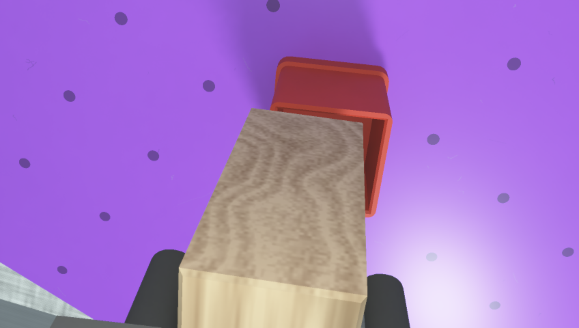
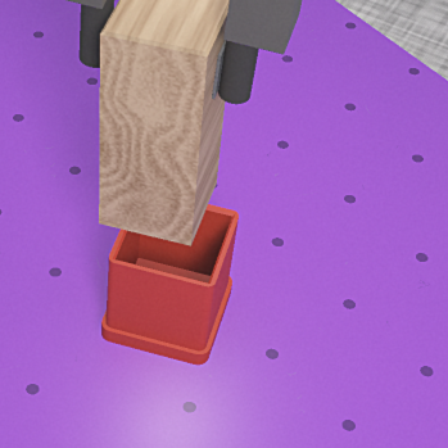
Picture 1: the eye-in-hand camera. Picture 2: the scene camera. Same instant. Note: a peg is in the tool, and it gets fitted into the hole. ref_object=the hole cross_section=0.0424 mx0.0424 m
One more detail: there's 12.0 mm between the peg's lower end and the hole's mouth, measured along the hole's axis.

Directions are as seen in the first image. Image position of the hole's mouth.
(324, 162)
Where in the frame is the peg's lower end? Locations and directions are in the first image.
(300, 163)
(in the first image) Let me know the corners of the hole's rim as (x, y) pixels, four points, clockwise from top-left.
(277, 109), (385, 120), (368, 212), (269, 200)
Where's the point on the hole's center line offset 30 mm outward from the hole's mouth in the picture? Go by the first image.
(323, 200)
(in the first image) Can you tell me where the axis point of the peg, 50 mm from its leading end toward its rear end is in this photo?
(287, 235)
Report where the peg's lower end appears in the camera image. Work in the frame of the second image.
(158, 204)
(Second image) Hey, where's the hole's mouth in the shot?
(174, 236)
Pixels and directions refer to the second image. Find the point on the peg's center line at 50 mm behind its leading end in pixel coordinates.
(163, 116)
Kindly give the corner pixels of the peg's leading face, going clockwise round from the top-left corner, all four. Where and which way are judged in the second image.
(130, 166), (213, 185), (188, 245), (102, 224)
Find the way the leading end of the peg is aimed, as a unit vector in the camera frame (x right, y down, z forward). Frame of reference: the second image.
[0.00, 0.63, 0.78]
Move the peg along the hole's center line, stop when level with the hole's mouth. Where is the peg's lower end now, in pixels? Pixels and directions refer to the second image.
(157, 223)
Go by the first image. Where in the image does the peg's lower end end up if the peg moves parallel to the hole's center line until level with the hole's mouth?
(302, 149)
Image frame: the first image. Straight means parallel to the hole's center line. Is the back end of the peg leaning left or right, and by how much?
Left, 2°
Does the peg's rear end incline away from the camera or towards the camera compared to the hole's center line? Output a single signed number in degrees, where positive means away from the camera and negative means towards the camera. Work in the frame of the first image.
-1
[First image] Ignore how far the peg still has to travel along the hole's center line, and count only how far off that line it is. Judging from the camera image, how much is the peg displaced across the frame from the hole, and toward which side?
9.5 mm toward the left
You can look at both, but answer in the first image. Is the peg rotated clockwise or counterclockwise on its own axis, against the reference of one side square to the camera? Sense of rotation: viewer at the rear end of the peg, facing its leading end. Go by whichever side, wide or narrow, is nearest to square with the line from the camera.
counterclockwise
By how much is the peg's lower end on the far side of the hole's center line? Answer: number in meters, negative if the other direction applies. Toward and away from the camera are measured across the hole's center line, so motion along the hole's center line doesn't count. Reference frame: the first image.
-0.0049
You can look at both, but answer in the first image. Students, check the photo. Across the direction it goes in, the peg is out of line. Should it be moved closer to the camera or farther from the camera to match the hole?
Farther
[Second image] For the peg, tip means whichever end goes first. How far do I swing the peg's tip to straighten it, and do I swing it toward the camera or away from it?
2°, away from the camera
